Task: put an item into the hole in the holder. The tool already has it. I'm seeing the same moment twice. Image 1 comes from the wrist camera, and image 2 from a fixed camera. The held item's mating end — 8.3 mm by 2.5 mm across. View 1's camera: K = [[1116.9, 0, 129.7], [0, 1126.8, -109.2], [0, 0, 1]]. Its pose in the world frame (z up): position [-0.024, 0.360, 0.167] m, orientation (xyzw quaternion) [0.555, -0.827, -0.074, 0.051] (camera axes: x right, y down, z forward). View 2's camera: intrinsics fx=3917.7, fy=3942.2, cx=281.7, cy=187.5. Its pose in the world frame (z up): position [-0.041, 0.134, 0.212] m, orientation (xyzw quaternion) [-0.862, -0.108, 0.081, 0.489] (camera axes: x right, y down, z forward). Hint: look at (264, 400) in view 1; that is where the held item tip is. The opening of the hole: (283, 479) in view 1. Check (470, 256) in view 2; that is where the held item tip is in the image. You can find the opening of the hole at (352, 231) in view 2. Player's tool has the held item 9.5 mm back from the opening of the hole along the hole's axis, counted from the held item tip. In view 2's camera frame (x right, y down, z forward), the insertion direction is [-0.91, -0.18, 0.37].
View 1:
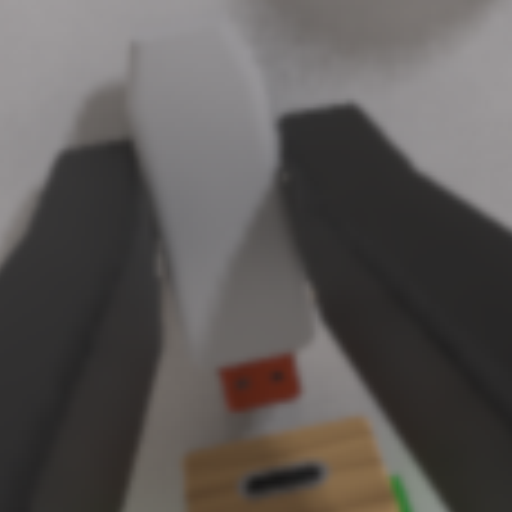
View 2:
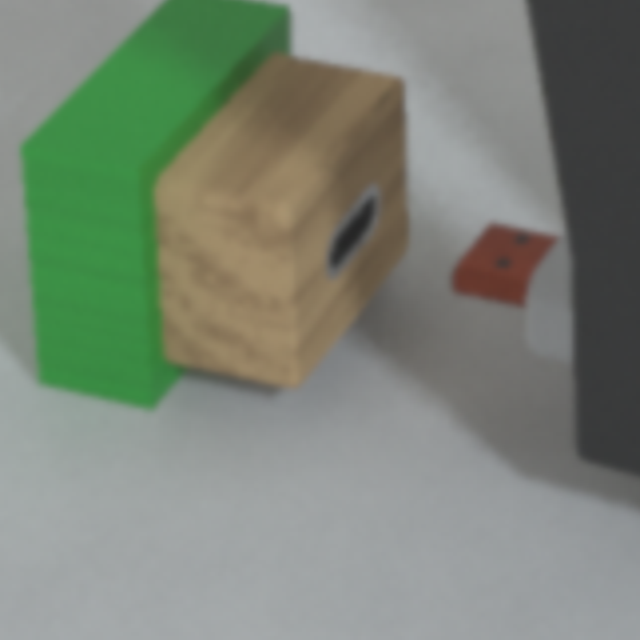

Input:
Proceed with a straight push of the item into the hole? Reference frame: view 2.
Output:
Yes. It's lined up and straight, so slide it straight in.
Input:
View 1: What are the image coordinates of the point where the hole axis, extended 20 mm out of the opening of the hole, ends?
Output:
(244, 312)
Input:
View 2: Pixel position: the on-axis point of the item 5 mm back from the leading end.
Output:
(534, 270)
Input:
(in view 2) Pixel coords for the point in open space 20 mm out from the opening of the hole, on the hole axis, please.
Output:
(604, 284)
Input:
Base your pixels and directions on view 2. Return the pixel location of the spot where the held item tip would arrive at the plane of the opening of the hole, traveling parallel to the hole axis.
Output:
(352, 232)
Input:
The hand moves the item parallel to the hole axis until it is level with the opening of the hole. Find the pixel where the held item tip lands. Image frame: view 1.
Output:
(283, 479)
